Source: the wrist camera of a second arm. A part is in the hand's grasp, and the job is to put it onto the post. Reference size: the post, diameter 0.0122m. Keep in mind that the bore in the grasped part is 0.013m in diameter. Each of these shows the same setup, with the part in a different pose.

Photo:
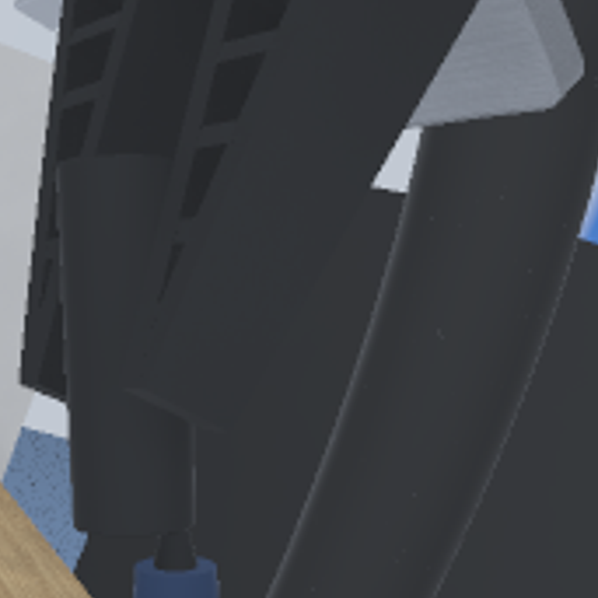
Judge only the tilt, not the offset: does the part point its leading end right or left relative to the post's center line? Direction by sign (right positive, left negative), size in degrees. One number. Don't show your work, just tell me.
0
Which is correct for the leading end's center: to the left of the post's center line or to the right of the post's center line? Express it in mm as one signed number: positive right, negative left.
-5
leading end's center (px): x=134, y=525
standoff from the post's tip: 0 mm

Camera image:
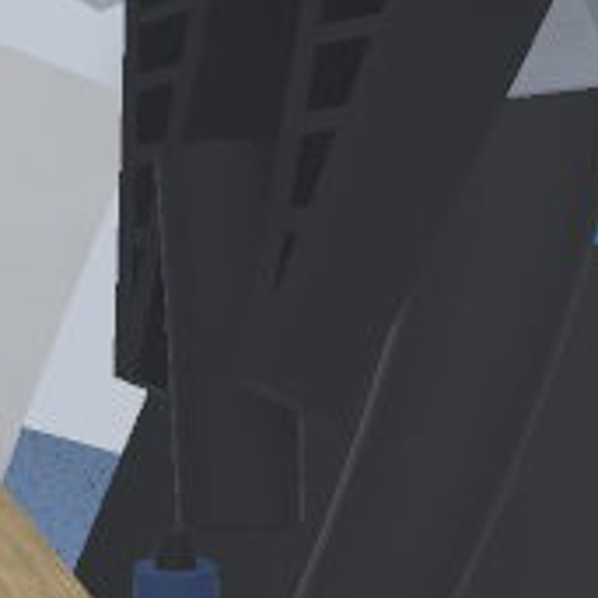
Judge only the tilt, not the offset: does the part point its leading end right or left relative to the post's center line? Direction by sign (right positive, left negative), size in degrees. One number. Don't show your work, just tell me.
2
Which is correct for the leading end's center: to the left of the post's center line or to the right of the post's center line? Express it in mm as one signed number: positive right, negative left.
9
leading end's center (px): x=240, y=522
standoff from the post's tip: 1 mm

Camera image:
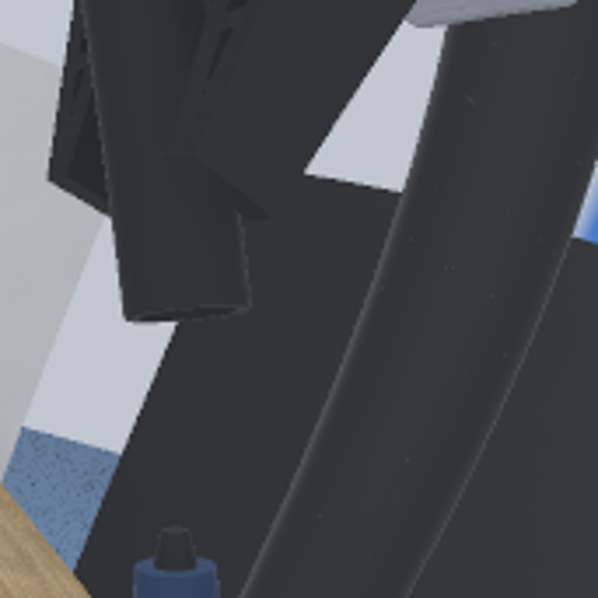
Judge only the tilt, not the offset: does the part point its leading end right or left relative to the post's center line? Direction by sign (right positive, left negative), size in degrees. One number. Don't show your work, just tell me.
5
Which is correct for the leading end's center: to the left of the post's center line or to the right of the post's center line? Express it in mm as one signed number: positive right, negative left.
2
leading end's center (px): x=187, y=314
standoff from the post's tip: 28 mm

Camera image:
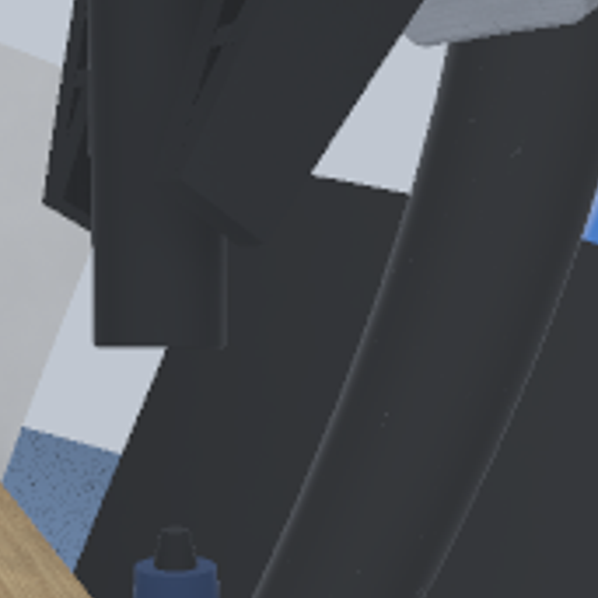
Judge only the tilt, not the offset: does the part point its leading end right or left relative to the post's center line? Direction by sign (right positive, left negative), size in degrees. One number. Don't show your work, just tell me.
-2
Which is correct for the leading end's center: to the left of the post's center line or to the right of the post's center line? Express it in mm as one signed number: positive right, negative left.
-1
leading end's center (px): x=159, y=346
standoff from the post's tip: 24 mm
